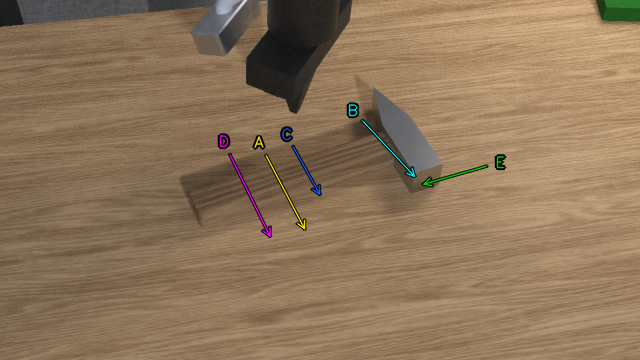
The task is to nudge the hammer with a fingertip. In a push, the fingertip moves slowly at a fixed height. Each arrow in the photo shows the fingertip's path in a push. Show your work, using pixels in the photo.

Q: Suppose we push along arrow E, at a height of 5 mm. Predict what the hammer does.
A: Center of mass: (393, 148)
Path: (486, 166) to (423, 184)
Looking along the push, its line passes 41 mm left of the center of mass.
Pushing on the left turns it clockwise.
Answer: It slides, and turns clockwise by about 20° (seen from above).
